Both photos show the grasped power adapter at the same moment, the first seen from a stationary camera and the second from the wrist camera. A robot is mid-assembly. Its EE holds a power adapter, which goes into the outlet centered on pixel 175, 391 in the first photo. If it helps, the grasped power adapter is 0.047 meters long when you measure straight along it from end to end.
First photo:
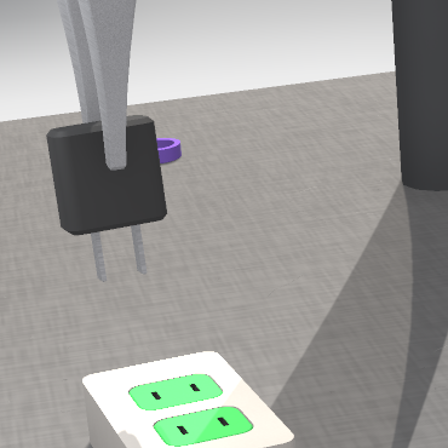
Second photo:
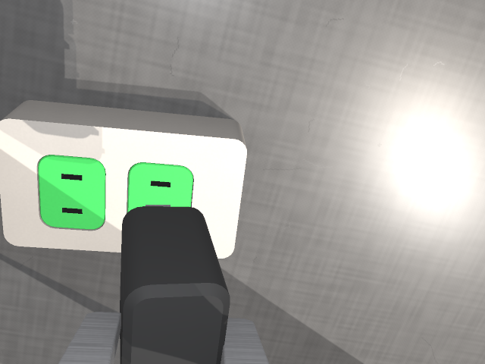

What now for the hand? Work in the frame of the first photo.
Swing the power adapter's tail end 2 degrees to the right and 8 degrees nearer to the camera, pivoting on its tip. Shift the power adapter 0.0124 m to the right and 0.0014 m further from the camera. Then guide it straight in.
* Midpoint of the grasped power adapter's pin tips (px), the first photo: x=122, y=276
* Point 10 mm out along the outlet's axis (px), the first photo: x=172, y=362
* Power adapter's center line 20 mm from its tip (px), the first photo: x=112, y=212
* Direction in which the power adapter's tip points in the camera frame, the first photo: [0.14, 0.97, 0.22]
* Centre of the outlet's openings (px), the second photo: x=159, y=200
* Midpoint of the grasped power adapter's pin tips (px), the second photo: x=156, y=228
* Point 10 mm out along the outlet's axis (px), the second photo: x=157, y=214
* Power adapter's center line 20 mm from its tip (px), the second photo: x=162, y=272
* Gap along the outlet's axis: 0.0404 m
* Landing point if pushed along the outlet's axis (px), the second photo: x=166, y=168
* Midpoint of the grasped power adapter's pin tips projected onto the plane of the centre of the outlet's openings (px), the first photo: x=136, y=397
